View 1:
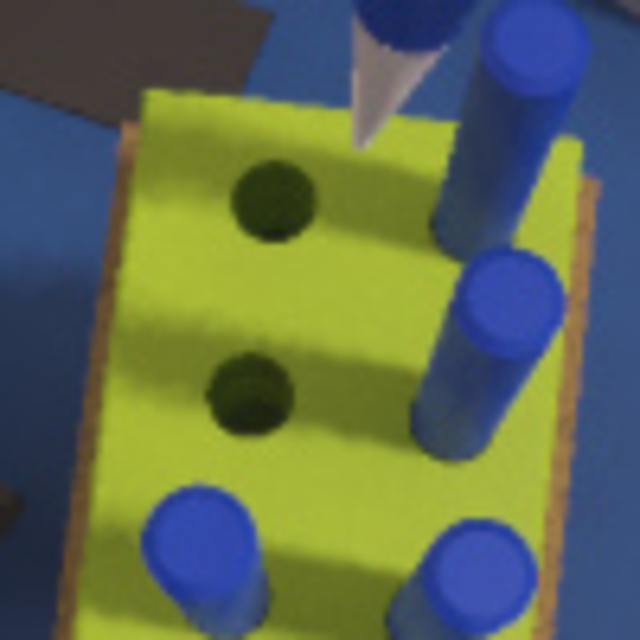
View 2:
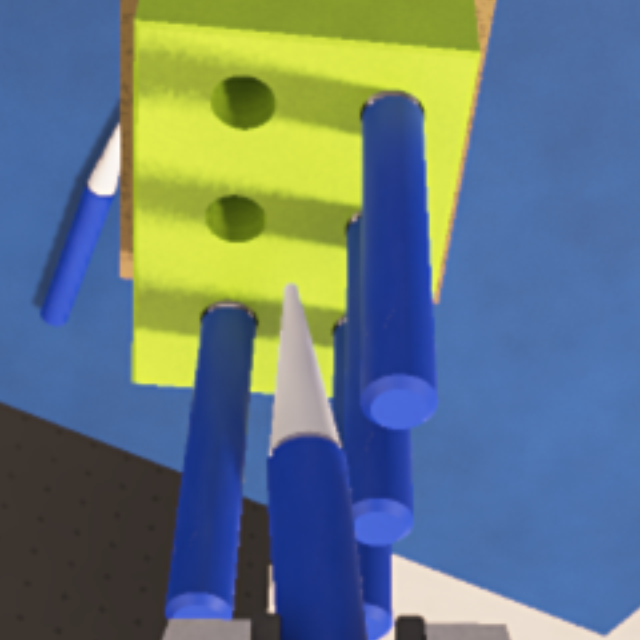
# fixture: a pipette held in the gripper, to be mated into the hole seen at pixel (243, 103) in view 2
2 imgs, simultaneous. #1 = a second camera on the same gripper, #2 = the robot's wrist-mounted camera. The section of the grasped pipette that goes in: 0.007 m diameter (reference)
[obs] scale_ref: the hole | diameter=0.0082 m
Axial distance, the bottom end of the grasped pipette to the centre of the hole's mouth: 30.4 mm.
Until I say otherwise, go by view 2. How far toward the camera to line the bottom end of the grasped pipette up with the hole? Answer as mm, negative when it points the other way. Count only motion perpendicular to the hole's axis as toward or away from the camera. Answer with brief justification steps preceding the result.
View 2: tip at (290, 288), hole at (243, 103)
View 1: tip at (359, 142), hole at (274, 202)
Let g be the gap along the axis, d the offset away from view 2's camera, and s the offset to the right in view 2
s ≈ 7.4 mm
In view 2 it looks 19.5 mm out along the axis: 0.57 g + 0.82 d - 0.03 s = 19.5
In view 1 it looks 4.5 mm out along the axis: 0.27 g - 0.95 d - 0.15 s = 4.5
Solving: g = 30.6 mm, d = 2.8 mm
Answer: 2.8
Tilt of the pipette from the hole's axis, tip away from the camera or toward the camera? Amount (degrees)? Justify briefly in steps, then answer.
Tip at (290, 288)
30 mm back along its center line: (308, 487)
If it were straight, that would be at (278, 499)
The difference has a component of 13.0 px toward the camera
At about 6.94 px/mm, that's 13.0 / 6.94 = 1.9 mm
Its tail end leans asin(1.9 / 30) = 4° that way, so its tip points away from the camera
Answer: away, 4°
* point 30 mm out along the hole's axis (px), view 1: (270, 99)
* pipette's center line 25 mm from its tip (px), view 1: (407, 13)
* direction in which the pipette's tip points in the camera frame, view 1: [-0.09, 0.05, 0.99]
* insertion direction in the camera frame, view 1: [0.01, 0.00, 1.00]
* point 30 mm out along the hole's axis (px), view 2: (225, 260)
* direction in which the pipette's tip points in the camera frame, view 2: [-0.09, -0.62, 0.78]
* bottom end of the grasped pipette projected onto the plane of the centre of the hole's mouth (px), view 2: (300, 126)
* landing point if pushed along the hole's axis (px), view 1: (349, 239)
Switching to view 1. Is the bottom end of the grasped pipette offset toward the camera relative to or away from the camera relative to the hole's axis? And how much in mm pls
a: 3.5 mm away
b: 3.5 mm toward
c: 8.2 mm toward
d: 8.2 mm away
b
